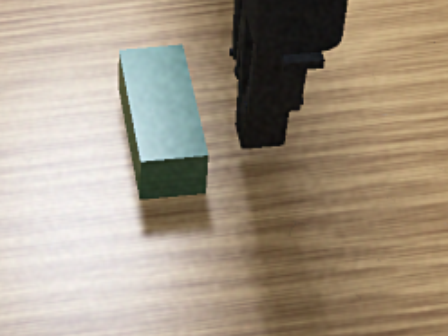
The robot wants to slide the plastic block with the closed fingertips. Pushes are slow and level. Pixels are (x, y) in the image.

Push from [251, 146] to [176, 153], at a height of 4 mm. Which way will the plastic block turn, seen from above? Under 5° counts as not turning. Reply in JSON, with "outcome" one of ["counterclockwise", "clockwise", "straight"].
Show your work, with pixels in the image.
In the image, it goes mostly left.
The center of mass is at [161, 120]. Projected to the push's height, it's at [161, 134].
The push's line passes below the center of mass.
Pushing left, below the center of mass, turns it clockwise.
Answer: {"outcome": "clockwise"}
